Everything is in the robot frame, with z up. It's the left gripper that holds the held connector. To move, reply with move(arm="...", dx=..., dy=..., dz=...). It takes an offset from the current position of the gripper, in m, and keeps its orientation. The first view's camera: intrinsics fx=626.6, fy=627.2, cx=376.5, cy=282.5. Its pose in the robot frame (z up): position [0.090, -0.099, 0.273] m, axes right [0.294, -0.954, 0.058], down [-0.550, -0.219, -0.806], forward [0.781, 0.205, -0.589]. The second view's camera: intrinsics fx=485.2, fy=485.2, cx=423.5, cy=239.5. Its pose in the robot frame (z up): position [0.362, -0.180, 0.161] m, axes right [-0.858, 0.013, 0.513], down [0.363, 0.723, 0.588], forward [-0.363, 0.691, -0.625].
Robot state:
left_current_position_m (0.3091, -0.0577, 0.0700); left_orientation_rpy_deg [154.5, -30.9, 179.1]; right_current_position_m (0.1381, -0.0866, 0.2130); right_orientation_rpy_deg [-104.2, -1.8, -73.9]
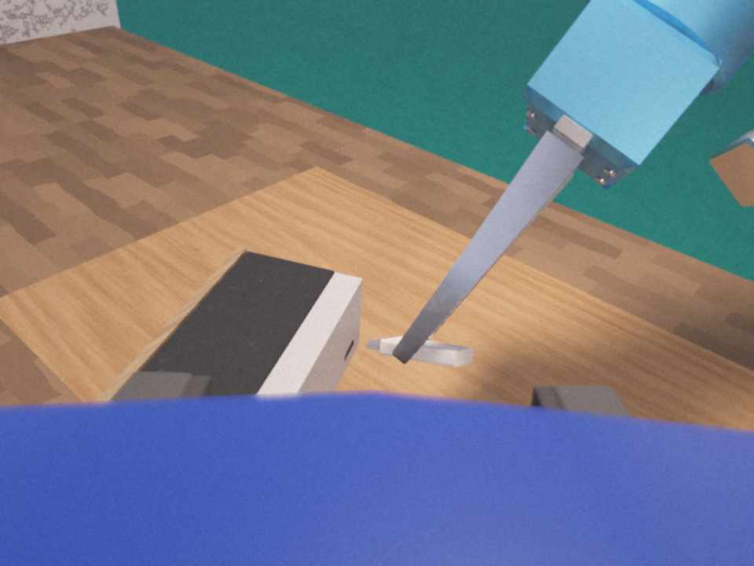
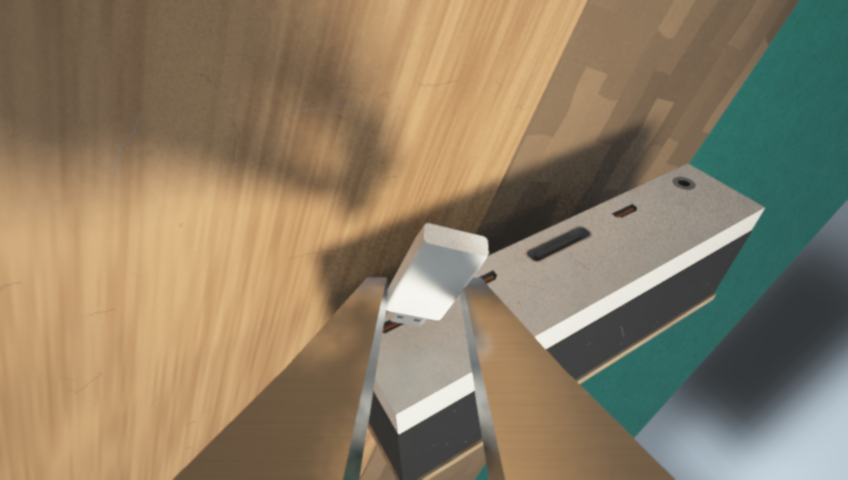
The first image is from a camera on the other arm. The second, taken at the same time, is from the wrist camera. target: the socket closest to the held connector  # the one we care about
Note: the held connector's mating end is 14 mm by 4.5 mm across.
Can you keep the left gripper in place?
move(arm="left", dx=0.0000, dy=0.0000, dz=0.0000)
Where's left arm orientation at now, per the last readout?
[154.5, -30.9, 179.1]
